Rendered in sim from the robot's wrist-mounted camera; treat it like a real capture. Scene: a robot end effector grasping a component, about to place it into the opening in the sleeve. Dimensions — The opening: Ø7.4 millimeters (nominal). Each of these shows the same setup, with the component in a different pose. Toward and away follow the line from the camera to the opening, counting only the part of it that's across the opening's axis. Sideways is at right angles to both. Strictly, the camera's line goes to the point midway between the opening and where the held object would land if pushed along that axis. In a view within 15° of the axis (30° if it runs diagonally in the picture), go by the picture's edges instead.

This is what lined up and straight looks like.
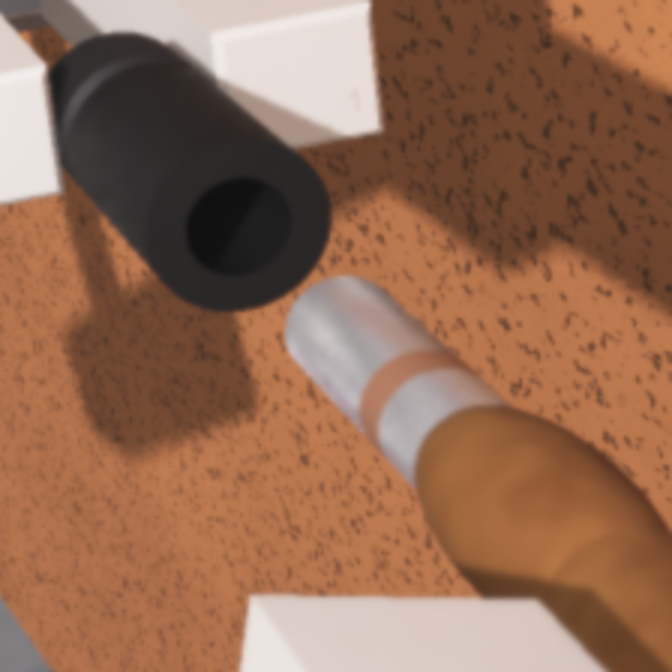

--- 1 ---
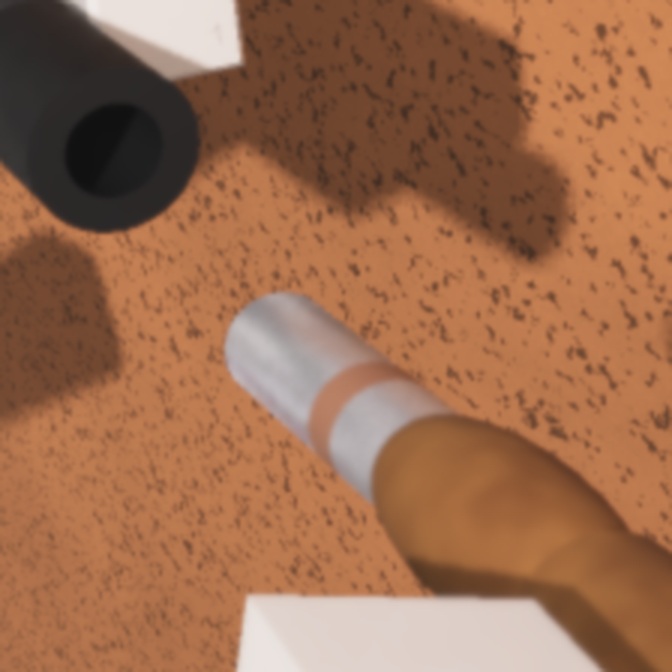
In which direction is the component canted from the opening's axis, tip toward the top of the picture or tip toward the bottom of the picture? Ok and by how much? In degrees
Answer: Down, 2°
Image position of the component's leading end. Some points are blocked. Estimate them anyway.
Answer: [276, 342]
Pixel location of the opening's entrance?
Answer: [113, 150]
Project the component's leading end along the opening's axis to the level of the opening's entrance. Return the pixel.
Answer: [121, 200]

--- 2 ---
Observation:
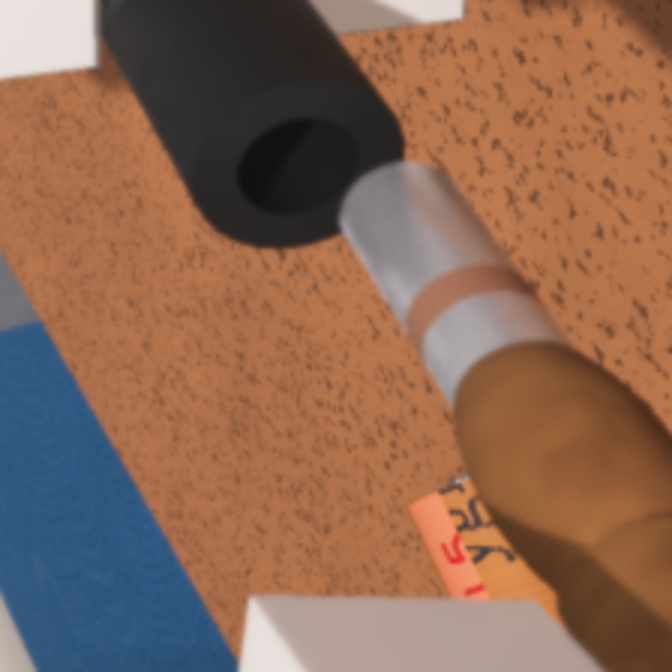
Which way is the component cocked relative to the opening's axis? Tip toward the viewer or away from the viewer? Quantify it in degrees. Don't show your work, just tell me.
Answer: Away, 2°
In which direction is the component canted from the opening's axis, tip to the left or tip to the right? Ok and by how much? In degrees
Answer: Right, 1°
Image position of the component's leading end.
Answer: [397, 206]
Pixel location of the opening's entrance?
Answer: [297, 166]
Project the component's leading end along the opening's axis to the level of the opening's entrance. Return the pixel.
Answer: [372, 170]

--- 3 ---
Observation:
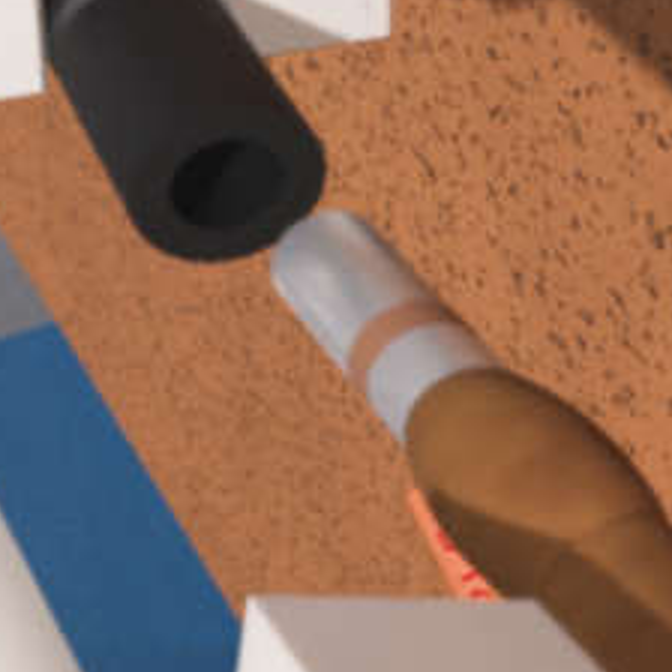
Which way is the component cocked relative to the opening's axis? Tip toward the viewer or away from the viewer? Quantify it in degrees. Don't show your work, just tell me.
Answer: Away, 4°
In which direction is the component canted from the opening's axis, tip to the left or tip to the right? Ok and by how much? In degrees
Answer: Left, 6°
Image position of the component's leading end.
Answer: [324, 257]
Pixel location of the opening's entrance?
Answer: [226, 185]
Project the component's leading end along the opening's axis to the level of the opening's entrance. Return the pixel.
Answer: [265, 165]

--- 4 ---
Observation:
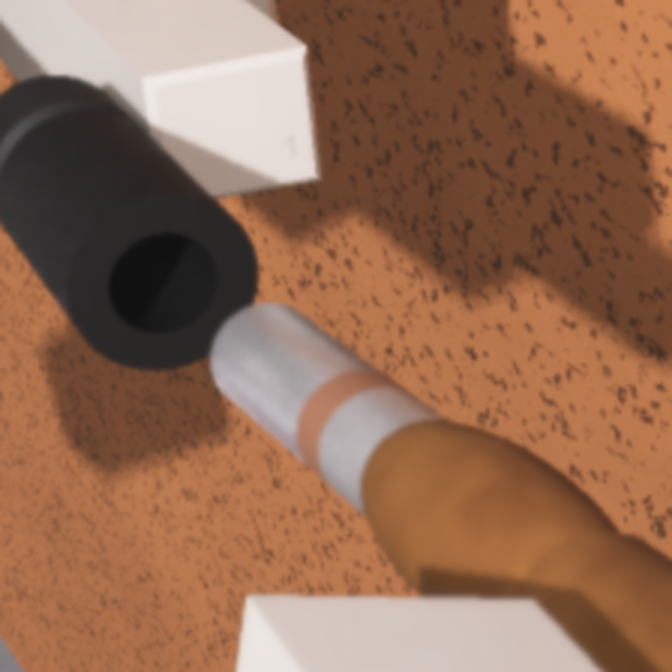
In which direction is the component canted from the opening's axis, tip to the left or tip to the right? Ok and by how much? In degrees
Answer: Left, 6°
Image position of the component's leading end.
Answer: [261, 353]
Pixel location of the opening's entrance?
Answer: [162, 283]
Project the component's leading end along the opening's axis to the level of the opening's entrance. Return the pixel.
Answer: [195, 279]

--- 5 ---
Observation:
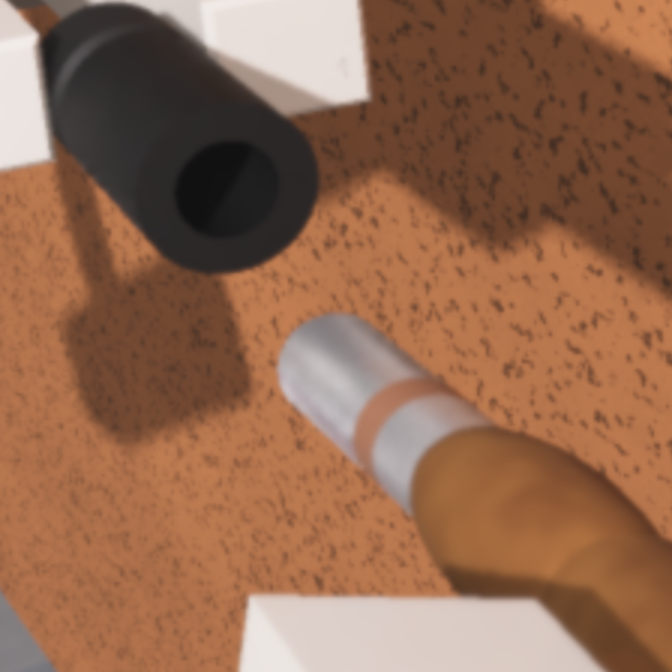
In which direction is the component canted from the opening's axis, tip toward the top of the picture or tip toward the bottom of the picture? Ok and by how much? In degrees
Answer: Down, 3°
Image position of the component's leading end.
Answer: [330, 363]
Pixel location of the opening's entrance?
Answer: [227, 189]
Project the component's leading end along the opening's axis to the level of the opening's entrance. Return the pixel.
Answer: [219, 248]

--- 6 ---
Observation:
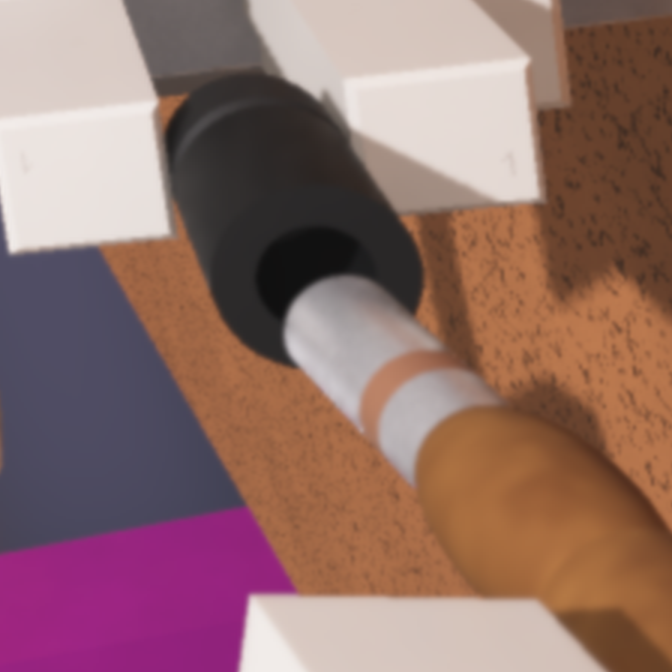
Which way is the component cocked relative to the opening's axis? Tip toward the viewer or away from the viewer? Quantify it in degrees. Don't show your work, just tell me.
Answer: Toward, 8°
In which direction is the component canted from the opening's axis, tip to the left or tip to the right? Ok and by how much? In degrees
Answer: Left, 11°
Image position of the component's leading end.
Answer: [338, 325]
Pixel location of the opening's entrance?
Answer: [315, 278]
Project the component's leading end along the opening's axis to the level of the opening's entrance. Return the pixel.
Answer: [315, 281]

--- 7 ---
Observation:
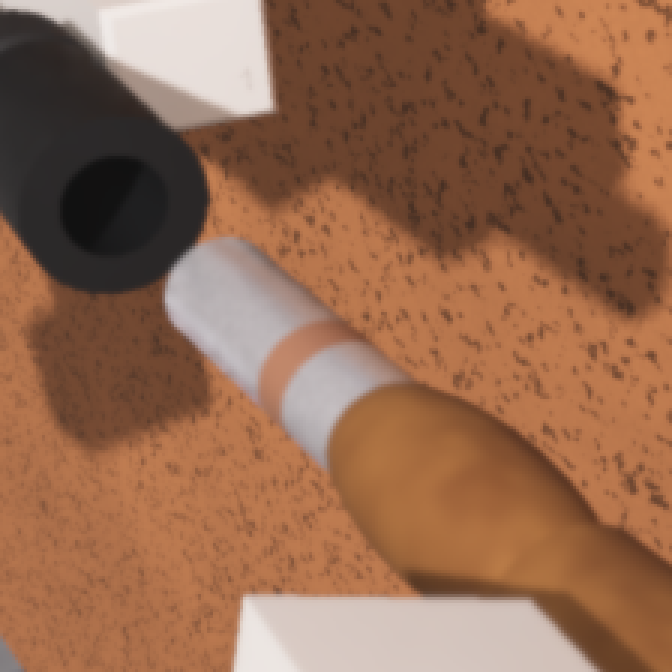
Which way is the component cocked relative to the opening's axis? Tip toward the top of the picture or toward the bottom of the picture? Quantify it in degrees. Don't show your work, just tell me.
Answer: Up, 5°
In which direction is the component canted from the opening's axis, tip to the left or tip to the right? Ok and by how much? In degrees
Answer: Left, 10°
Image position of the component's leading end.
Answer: [214, 285]
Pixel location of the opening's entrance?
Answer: [113, 206]
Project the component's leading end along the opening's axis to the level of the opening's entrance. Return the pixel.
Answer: [138, 202]
